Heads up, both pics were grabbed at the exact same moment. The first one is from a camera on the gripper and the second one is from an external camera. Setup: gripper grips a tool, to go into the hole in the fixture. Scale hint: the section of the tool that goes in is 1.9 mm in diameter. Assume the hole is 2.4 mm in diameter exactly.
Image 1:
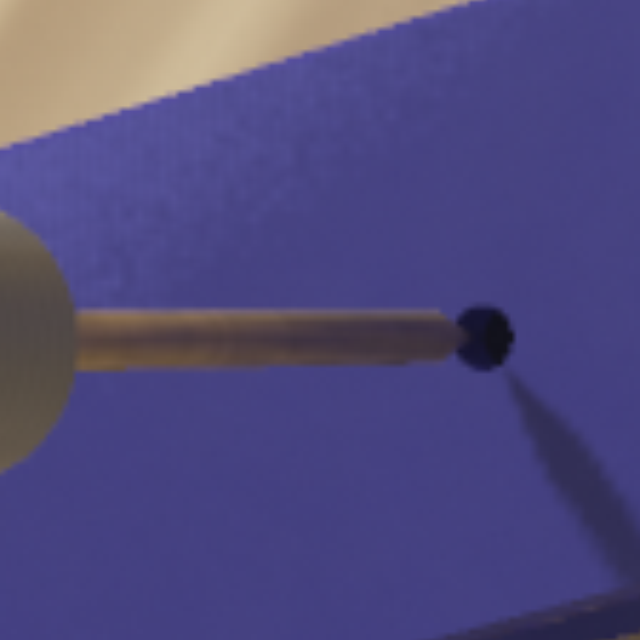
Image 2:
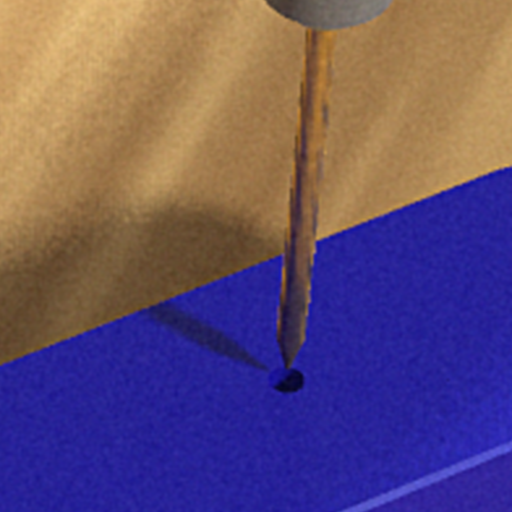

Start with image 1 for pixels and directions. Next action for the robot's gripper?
It's lined up and straight, so slide it straight in.
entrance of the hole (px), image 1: [482, 337]
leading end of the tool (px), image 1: [468, 336]
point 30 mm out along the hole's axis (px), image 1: [29, 339]
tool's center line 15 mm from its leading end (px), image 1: [259, 338]
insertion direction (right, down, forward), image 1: [0.28, 0.00, 0.96]
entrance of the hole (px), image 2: [286, 379]
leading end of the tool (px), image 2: [287, 367]
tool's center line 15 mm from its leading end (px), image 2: [304, 199]
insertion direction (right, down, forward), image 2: [0.01, 0.70, 0.72]
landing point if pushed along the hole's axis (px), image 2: [286, 380]
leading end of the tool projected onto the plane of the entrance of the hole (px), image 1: [483, 336]
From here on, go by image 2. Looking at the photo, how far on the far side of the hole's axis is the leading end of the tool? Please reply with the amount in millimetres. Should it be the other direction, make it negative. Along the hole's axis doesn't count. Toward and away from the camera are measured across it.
0.0
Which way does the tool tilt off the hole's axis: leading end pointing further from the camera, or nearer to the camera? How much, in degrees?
0°
